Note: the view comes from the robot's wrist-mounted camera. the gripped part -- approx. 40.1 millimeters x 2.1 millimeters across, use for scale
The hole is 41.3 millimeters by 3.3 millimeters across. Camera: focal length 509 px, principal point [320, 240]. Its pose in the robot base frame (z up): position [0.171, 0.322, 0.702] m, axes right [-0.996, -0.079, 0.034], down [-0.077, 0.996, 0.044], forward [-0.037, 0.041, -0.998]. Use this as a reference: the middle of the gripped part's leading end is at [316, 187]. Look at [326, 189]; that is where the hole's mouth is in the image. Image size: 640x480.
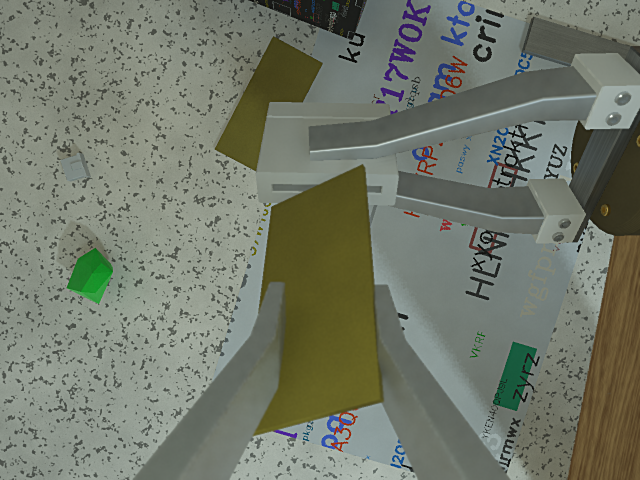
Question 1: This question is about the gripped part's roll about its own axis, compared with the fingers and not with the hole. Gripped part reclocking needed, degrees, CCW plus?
-31°
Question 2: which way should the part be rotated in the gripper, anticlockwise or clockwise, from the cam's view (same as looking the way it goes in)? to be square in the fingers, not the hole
clockwise
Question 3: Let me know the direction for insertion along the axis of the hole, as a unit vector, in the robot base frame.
[0.00, -0.68, -0.73]
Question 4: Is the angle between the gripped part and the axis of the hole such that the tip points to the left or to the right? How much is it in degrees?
1° left
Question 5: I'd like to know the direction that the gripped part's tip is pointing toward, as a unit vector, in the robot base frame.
[0.01, -0.68, -0.74]
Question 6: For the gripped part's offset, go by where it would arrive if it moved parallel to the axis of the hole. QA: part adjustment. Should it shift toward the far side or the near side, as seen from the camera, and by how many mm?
Far side, 1.7 mm
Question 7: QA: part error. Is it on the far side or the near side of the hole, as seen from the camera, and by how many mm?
Near side, 1.7 mm
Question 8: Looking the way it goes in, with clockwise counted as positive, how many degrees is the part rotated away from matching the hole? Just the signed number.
-31
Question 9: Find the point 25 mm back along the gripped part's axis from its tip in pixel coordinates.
[315, 234]
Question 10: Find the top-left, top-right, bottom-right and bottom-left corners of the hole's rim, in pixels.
[272, 184], [381, 186], [380, 193], [272, 191]
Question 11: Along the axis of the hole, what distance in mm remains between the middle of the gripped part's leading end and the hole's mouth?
1.4 mm
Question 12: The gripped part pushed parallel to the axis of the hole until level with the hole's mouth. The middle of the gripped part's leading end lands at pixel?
[316, 185]
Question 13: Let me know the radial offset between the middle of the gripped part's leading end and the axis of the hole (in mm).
4.2
